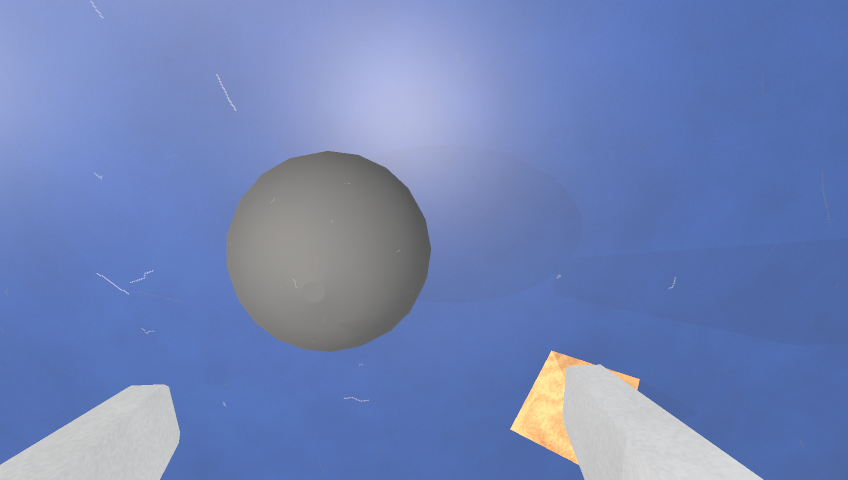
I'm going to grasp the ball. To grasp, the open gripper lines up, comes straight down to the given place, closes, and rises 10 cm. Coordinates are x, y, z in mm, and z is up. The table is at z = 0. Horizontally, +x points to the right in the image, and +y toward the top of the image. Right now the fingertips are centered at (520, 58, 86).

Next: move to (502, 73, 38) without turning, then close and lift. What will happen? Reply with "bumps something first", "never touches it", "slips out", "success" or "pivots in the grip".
success

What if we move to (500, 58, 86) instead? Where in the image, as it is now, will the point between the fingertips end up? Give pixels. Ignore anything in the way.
(271, 403)

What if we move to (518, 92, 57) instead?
(364, 208)

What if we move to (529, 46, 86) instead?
(414, 446)

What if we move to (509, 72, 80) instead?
(319, 326)

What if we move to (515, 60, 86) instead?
(347, 393)

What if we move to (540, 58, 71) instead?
(458, 358)

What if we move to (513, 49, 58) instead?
(352, 363)
